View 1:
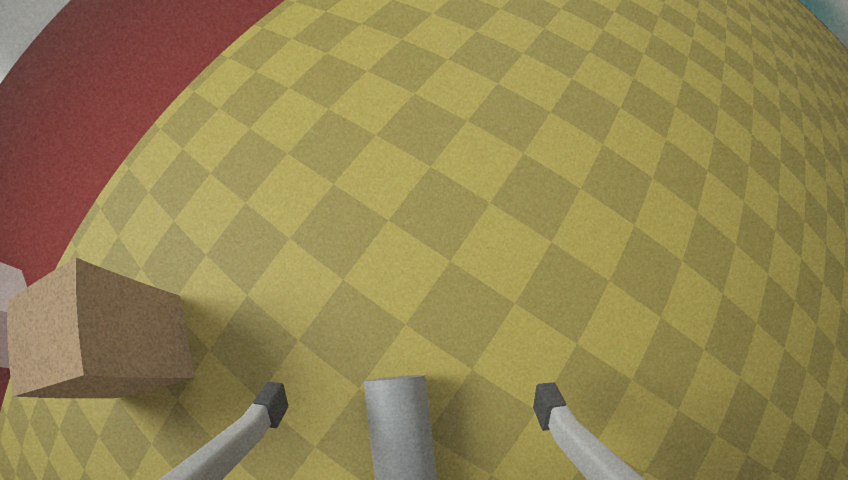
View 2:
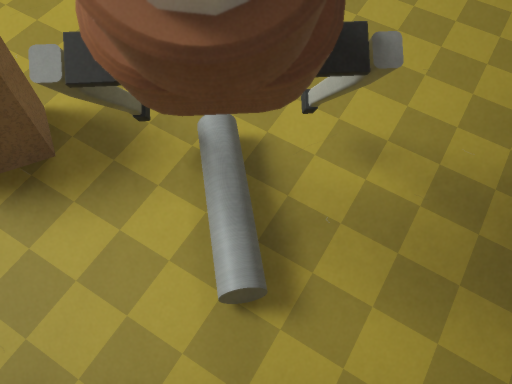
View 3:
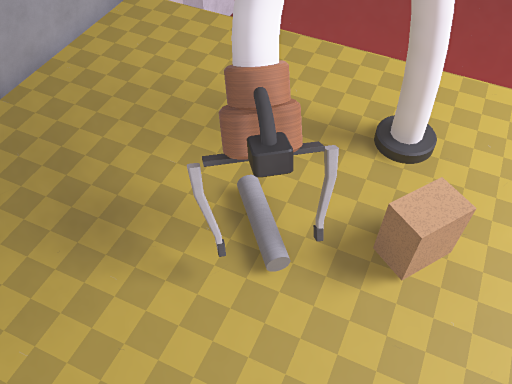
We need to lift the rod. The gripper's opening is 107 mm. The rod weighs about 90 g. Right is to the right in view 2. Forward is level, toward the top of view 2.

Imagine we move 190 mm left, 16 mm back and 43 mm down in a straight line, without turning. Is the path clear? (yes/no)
no
